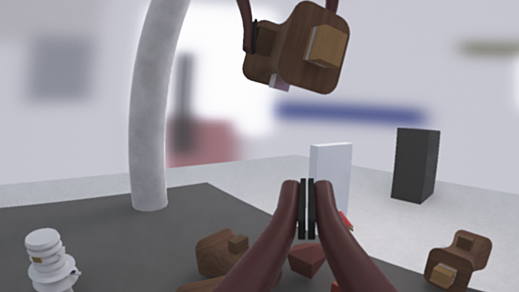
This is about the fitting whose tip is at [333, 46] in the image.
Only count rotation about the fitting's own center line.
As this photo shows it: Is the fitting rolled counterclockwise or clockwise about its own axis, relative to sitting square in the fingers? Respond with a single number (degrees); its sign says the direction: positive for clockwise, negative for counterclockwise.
9

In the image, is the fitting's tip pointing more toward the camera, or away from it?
toward

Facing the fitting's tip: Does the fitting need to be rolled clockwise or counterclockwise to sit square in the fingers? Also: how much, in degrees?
9° counterclockwise

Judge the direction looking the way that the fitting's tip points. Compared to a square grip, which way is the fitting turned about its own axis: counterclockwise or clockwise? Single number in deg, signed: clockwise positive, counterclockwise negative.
-9
